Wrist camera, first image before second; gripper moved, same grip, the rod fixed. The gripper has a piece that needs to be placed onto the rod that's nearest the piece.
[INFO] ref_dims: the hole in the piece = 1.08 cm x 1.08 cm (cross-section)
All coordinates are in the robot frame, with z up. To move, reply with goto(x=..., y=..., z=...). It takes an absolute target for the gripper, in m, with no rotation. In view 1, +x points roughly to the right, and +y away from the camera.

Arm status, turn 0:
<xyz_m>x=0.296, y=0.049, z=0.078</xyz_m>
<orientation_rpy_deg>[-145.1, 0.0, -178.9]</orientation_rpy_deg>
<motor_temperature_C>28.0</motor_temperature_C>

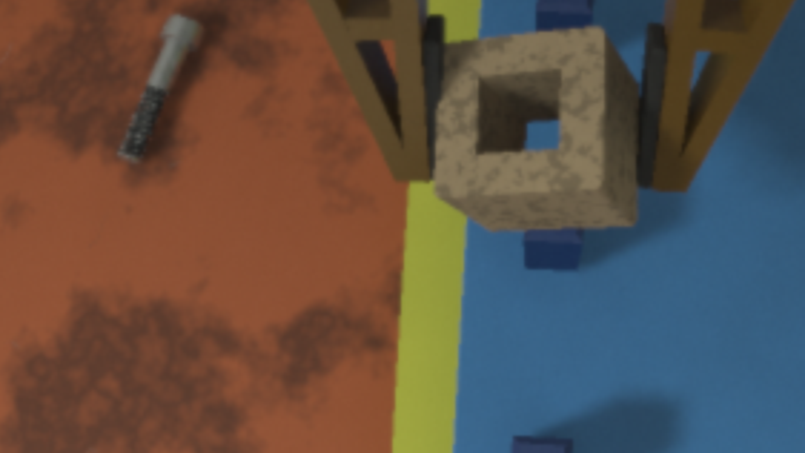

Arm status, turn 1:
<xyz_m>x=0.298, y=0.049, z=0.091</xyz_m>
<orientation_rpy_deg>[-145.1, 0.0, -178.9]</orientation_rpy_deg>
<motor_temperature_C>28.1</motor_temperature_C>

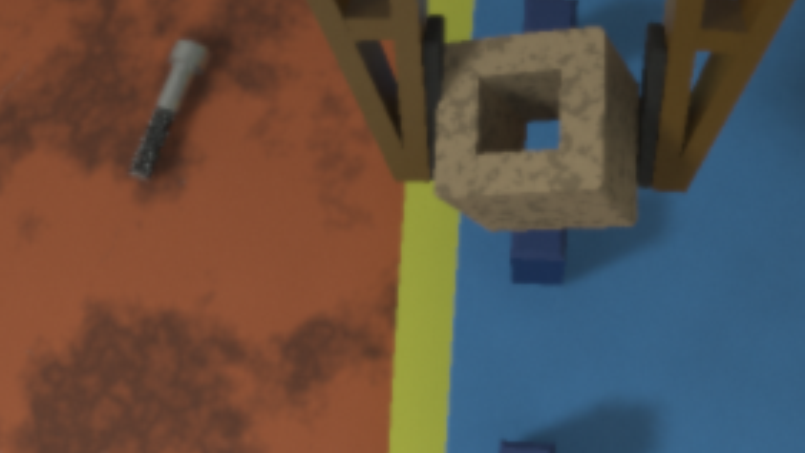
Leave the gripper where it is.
goto(x=0.298, y=0.049, z=0.091)
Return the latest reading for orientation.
[-145.1, 0.0, -178.9]
